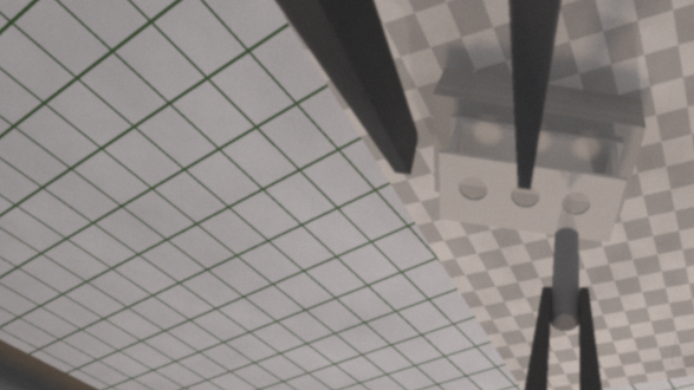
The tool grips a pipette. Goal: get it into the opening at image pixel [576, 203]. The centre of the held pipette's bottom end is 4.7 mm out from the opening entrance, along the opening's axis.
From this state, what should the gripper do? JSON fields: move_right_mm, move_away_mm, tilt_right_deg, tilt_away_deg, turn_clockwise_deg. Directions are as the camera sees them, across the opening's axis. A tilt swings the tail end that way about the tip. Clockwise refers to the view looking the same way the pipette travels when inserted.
{"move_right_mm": 3.6, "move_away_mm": 6.9, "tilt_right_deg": -1, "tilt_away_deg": 6, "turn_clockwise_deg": 0}
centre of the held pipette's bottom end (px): (567, 196)
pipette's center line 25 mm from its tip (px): (566, 231)
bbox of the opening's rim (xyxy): [562, 192, 590, 214]
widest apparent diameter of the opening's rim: 28 px
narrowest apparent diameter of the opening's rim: 23 px
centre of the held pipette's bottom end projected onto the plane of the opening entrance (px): (567, 189)
